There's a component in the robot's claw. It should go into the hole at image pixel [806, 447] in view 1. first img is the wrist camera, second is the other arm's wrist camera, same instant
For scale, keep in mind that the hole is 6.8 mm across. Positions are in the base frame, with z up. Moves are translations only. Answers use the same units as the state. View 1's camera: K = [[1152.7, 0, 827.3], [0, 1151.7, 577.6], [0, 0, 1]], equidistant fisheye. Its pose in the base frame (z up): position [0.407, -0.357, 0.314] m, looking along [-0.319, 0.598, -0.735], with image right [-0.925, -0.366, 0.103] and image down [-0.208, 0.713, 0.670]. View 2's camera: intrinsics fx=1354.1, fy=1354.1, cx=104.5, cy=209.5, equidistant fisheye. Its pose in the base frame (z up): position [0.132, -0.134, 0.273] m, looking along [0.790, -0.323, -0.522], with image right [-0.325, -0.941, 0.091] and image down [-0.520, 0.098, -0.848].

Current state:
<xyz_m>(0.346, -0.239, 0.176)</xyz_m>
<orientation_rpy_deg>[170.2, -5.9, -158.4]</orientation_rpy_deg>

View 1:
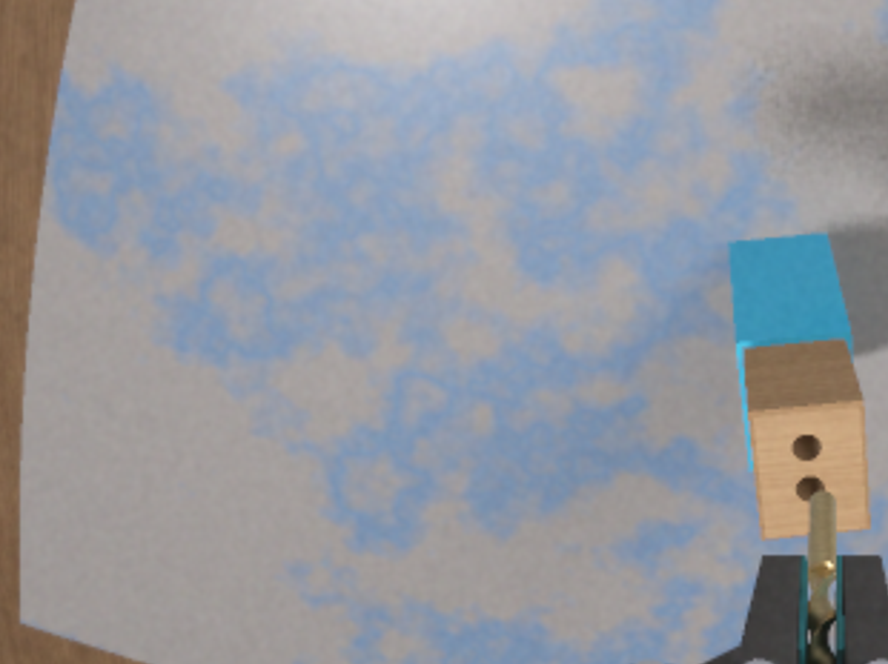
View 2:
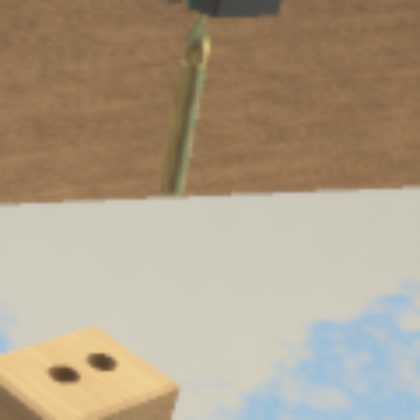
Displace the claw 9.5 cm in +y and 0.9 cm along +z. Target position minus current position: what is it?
(0.000, 0.095, 0.009)

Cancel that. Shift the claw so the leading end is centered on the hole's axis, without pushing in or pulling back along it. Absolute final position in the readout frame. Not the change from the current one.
(0.344, -0.232, 0.177)
